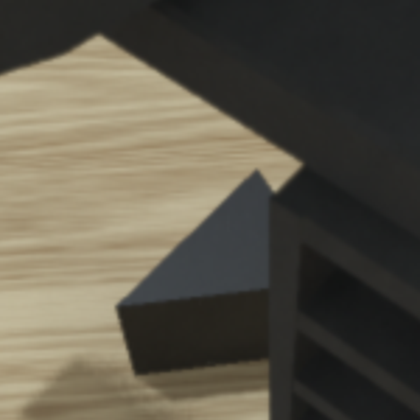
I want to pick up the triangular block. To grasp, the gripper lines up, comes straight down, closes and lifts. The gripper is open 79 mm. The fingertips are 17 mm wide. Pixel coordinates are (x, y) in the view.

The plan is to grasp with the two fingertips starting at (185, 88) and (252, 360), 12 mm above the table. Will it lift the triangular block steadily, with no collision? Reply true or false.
true
